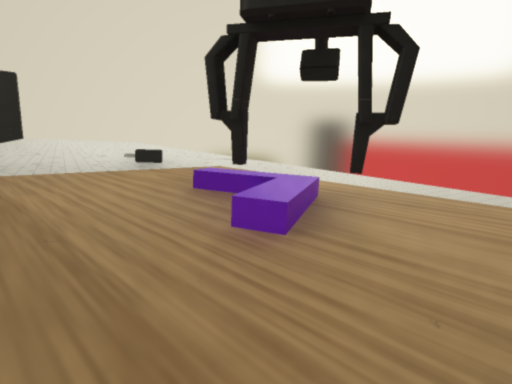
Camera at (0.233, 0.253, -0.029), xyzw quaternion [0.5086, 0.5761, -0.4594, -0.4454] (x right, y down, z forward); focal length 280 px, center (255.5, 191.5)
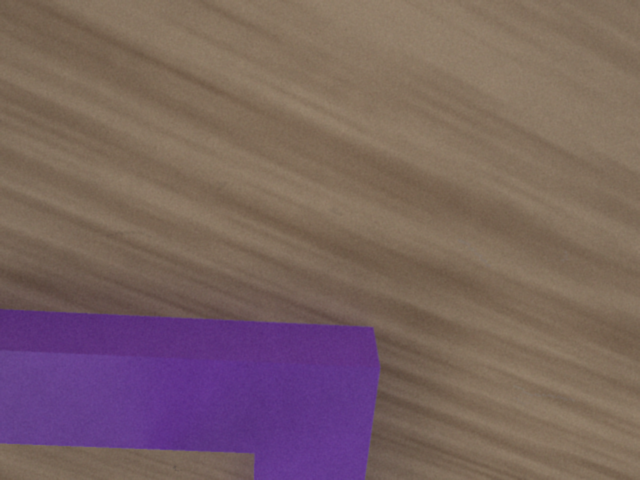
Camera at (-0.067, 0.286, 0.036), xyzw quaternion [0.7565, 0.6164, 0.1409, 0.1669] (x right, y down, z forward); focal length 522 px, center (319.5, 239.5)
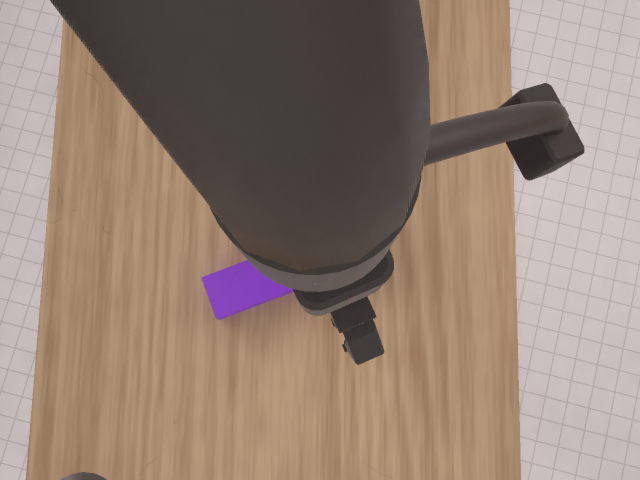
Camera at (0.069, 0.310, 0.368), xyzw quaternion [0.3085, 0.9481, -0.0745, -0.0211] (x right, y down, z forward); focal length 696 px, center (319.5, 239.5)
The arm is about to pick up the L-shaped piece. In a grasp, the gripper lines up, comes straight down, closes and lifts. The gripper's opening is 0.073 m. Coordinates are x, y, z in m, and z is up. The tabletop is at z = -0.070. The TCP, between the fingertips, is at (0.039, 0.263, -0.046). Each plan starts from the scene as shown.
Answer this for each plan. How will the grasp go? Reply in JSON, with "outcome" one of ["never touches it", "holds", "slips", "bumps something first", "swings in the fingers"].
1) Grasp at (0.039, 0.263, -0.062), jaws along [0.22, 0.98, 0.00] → {"outcome": "holds"}
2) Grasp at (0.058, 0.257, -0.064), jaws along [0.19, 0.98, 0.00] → {"outcome": "holds"}
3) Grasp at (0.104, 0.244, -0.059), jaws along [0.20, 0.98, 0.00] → {"outcome": "holds"}
